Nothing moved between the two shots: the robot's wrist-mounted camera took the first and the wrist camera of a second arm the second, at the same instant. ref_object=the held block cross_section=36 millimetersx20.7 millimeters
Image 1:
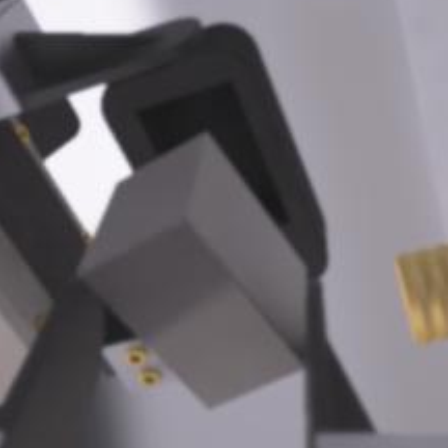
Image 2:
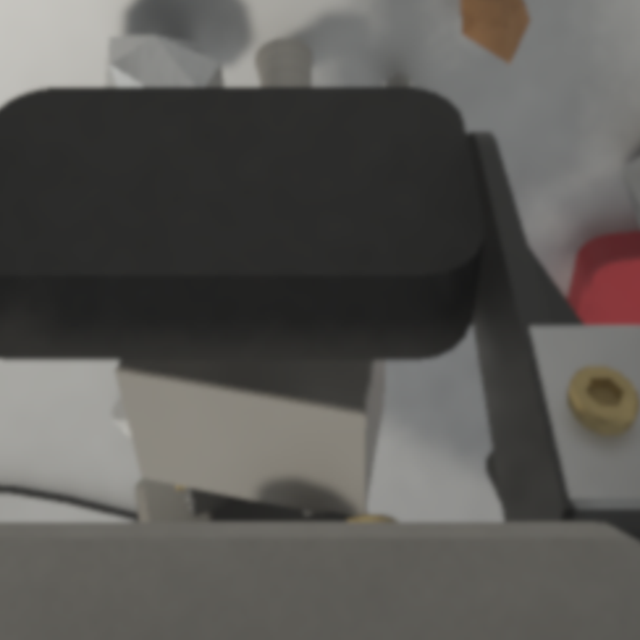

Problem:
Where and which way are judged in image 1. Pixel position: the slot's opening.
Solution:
[216, 169]

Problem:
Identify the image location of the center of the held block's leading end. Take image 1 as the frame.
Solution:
[215, 225]

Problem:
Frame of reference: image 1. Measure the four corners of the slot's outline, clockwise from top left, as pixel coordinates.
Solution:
[134, 111], [231, 80], [291, 222], [204, 247]

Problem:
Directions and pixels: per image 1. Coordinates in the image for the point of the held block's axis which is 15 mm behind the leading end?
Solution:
[207, 272]

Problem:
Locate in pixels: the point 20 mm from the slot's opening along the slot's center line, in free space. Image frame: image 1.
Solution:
[207, 222]

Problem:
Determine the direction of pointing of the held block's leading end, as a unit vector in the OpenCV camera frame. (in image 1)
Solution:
[-0.02, -0.53, 0.85]

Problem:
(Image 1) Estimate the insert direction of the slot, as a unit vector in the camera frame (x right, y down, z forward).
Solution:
[-0.02, -0.54, 0.84]

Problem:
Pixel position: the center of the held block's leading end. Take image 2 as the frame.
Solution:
[256, 328]

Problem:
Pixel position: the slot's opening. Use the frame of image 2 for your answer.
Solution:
[272, 249]

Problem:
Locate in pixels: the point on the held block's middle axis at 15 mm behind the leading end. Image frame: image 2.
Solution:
[262, 389]

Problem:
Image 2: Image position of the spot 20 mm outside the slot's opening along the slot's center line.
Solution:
[277, 342]

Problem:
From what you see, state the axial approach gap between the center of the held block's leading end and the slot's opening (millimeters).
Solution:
17

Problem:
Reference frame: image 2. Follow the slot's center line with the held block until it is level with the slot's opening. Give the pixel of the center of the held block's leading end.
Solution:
[250, 248]

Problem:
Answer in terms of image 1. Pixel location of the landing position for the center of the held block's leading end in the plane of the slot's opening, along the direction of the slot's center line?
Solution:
[222, 180]

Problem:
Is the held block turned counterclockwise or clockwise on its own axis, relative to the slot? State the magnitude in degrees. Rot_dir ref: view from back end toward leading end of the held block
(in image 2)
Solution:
12° counterclockwise

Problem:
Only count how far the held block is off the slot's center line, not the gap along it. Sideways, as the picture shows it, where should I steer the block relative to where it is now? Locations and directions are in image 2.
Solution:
Further right

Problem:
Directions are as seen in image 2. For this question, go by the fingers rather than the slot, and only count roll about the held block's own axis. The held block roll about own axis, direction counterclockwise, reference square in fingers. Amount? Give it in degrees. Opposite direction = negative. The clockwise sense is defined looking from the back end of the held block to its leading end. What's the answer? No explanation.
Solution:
32

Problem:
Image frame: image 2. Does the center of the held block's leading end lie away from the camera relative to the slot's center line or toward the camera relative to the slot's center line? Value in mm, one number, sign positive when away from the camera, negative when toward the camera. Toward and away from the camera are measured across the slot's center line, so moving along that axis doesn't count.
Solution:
1
